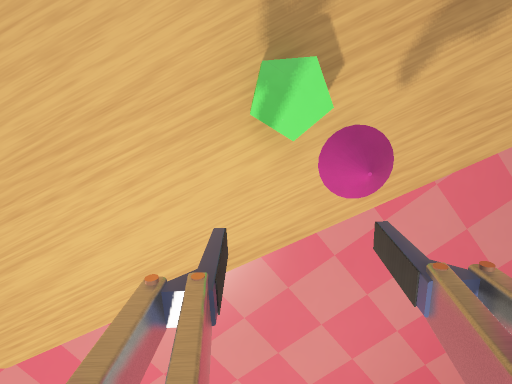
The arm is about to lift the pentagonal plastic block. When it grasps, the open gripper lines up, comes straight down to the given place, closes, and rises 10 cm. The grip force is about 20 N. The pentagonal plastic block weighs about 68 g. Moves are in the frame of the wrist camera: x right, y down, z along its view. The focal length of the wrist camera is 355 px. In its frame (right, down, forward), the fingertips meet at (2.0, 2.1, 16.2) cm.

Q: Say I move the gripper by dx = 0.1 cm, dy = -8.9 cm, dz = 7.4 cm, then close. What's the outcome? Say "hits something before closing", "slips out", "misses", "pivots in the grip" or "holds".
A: holds
